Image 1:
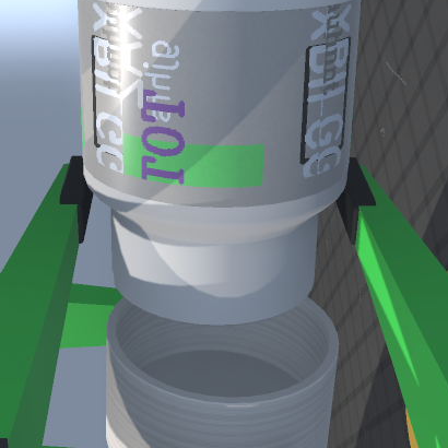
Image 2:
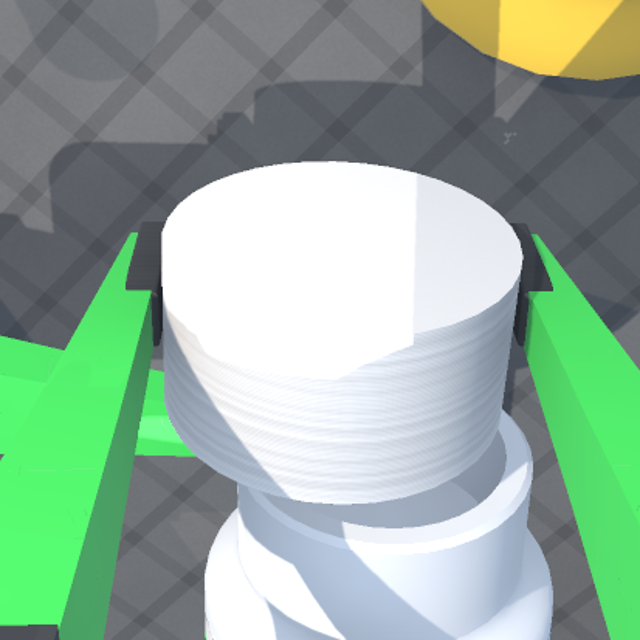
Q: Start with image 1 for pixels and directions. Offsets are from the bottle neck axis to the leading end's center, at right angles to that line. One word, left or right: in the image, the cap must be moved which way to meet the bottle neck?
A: left
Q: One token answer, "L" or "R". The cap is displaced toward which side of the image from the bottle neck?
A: R
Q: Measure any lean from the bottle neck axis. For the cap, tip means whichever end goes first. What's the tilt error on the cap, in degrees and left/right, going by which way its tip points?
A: 2° right
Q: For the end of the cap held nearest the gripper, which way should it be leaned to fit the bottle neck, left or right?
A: right
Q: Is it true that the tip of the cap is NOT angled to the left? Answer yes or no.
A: yes
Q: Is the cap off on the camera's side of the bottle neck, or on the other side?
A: the camera's side
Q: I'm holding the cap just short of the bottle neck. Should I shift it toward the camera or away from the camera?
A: I should shift it away from the camera.
